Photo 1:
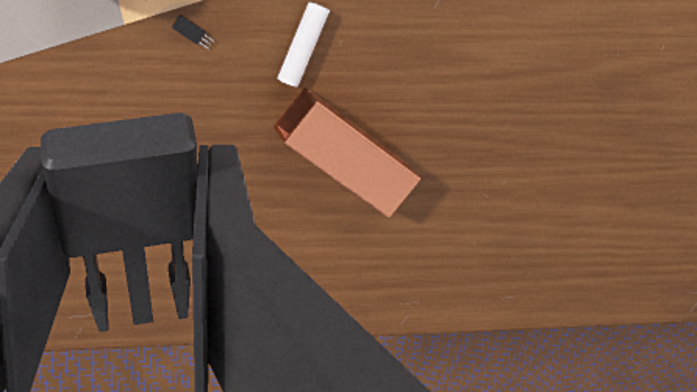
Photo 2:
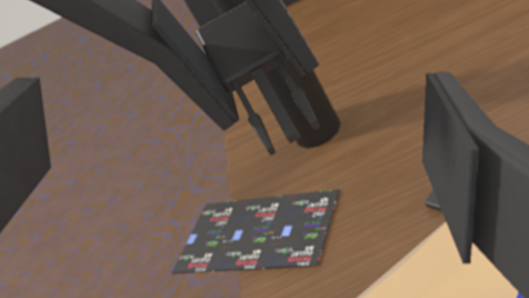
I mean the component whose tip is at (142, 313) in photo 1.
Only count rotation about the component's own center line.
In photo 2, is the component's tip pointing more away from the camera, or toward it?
Toward
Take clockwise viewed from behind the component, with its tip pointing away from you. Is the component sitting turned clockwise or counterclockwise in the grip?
Counterclockwise
